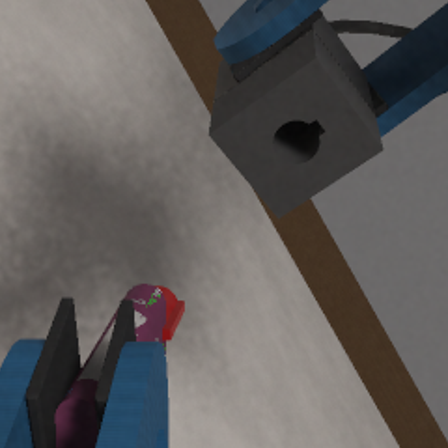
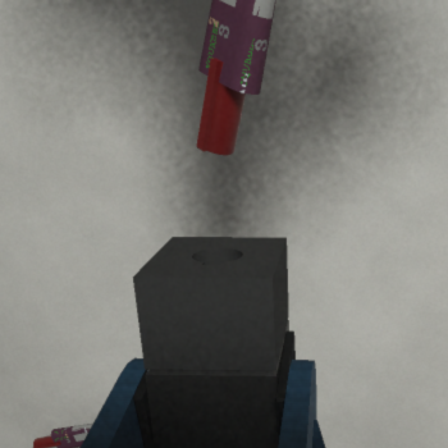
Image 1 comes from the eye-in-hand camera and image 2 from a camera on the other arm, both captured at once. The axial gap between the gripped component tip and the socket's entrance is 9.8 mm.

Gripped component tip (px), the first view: x=158, y=304
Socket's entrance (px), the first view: x=296, y=142
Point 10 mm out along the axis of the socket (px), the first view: x=297, y=174
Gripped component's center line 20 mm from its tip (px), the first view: x=132, y=349
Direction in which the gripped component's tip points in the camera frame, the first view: [0.05, -0.26, 0.96]
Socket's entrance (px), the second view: x=217, y=255
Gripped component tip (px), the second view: x=216, y=148
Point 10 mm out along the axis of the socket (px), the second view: x=211, y=176
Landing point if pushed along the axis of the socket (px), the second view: x=220, y=208
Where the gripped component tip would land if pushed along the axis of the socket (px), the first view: x=165, y=268

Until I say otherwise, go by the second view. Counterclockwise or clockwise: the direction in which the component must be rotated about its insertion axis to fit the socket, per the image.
counterclockwise

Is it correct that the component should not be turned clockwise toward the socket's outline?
Yes

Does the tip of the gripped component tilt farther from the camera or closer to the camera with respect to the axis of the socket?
Farther

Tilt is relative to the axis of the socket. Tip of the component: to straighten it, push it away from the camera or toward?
Toward

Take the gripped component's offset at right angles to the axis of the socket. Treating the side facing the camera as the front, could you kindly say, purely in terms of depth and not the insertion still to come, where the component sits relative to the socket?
Behind it

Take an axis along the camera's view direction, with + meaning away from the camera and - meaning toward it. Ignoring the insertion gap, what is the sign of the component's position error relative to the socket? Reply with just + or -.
+

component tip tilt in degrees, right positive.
-13

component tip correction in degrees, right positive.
13

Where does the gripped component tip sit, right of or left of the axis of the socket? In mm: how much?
0.9 mm right

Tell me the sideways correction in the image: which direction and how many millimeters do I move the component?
Left, 0.9 mm

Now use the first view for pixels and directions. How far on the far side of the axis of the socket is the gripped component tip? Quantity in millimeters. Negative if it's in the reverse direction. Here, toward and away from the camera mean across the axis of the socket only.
+22.2

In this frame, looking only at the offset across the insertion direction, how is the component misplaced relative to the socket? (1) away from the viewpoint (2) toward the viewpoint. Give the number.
1

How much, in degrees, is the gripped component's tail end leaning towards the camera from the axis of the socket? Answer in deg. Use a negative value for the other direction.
+18
